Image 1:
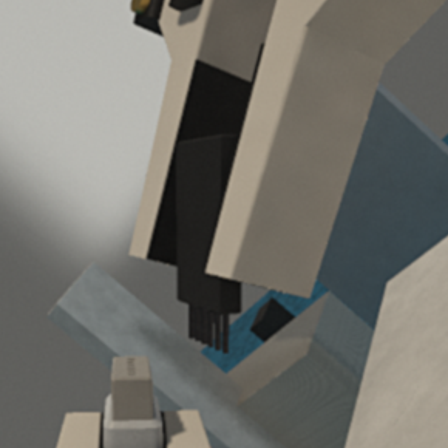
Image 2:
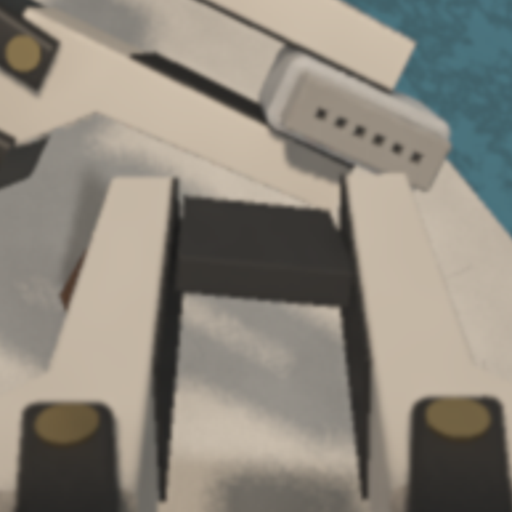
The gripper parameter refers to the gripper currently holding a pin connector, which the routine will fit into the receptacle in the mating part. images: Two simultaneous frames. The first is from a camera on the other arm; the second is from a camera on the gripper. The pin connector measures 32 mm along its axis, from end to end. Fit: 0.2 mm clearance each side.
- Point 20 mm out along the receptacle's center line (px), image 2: (400, 172)
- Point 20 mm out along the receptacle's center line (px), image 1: (128, 250)
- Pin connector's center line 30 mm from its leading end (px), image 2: (263, 277)
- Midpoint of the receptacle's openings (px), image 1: (131, 365)
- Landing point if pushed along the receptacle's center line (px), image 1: (207, 376)
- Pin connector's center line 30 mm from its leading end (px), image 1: (207, 151)
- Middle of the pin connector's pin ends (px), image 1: (207, 345)
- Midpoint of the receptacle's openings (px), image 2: (369, 136)
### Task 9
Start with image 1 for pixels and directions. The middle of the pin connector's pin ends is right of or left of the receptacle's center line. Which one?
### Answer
Right
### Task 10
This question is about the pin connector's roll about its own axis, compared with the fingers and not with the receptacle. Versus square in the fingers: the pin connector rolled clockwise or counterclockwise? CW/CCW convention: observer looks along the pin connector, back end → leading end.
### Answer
Clockwise
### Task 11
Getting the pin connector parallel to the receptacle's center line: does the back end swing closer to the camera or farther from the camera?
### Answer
Farther
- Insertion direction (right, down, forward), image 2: [-0.07, -0.16, 0.98]
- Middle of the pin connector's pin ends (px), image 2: (252, 204)
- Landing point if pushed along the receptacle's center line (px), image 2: (250, 194)
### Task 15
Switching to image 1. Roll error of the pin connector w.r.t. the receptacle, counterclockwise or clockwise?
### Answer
Counterclockwise
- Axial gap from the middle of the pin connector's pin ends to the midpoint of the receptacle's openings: 5.0 mm
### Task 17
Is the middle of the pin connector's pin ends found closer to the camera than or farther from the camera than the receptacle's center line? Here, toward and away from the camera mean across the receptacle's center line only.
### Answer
Closer
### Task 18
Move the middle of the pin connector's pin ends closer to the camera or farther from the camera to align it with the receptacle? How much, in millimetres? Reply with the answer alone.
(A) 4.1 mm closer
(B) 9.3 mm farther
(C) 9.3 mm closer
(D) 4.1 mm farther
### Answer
B
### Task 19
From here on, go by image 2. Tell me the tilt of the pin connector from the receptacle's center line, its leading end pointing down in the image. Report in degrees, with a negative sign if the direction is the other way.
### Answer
1.0
